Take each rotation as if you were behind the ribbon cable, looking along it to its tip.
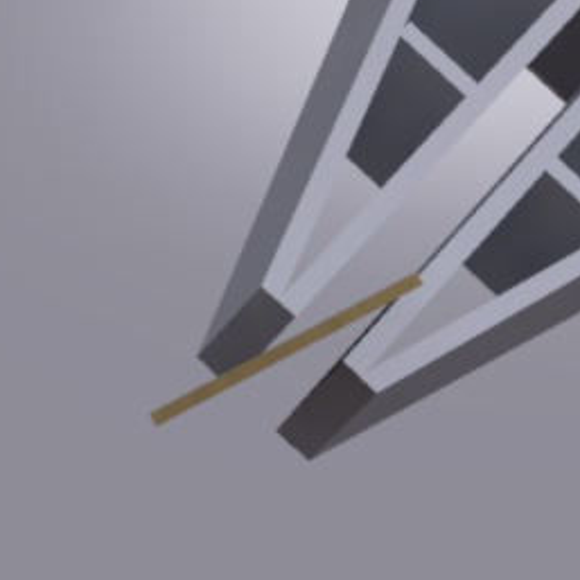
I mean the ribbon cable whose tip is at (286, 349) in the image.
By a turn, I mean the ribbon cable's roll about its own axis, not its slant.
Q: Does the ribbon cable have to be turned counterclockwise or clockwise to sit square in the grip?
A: clockwise
